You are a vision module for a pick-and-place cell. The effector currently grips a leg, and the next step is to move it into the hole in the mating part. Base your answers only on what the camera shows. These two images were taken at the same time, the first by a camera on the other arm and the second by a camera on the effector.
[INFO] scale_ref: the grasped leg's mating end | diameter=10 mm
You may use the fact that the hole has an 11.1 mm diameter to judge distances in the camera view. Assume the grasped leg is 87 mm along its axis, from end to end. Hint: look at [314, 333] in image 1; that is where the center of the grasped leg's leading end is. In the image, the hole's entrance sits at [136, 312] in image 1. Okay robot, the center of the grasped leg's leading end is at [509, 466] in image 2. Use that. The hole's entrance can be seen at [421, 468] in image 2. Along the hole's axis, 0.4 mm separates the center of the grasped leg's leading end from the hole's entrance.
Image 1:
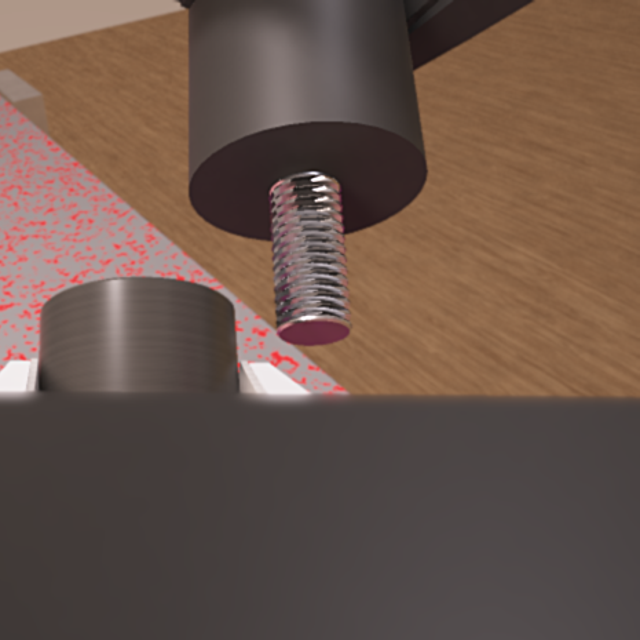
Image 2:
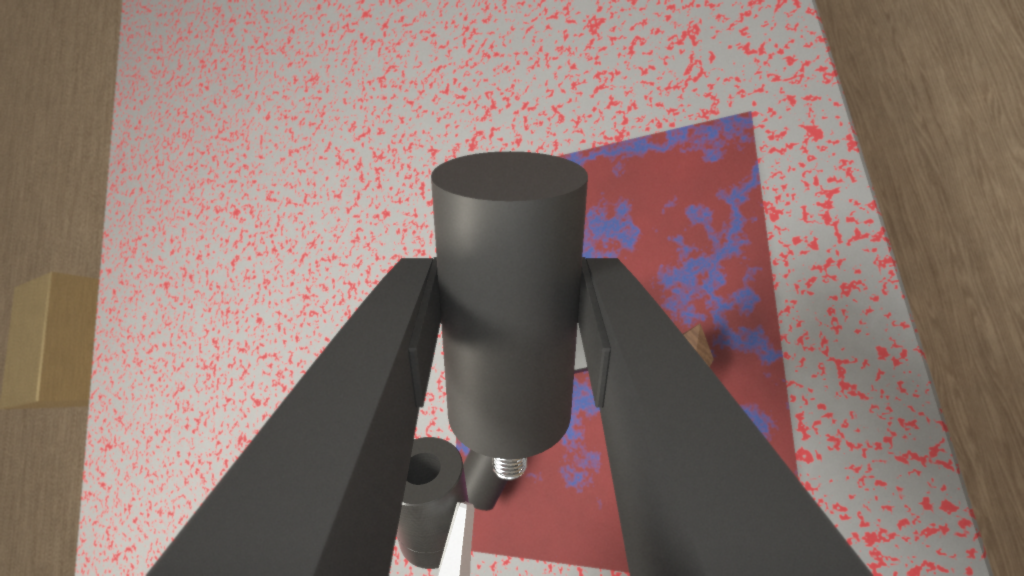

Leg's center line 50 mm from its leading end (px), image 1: [293, 31]
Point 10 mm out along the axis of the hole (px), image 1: [135, 238]
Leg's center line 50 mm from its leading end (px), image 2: [509, 323]
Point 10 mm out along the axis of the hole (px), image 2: [416, 445]
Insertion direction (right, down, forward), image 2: [0.05, 0.84, 0.54]
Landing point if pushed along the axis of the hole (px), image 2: [509, 467]
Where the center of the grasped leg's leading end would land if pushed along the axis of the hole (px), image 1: [314, 336]

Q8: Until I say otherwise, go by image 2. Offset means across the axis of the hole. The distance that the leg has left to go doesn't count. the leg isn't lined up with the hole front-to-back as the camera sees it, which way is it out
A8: forward, toward the camera

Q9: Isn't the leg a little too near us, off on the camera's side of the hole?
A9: Yes

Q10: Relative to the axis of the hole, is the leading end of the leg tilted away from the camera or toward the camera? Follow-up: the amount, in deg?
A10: Toward, 1°

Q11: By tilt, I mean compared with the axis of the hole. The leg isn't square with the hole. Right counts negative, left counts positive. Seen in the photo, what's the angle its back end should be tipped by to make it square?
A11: 3°

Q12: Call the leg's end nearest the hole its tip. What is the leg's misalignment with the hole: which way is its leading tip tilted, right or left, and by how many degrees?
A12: Left, 3 degrees

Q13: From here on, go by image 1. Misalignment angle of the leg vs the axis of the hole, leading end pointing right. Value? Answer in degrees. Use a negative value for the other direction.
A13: -1

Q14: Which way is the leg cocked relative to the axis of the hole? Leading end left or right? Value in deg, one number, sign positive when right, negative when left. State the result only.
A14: -1

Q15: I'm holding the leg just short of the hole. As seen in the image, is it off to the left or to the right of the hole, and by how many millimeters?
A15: To the right, 22 mm
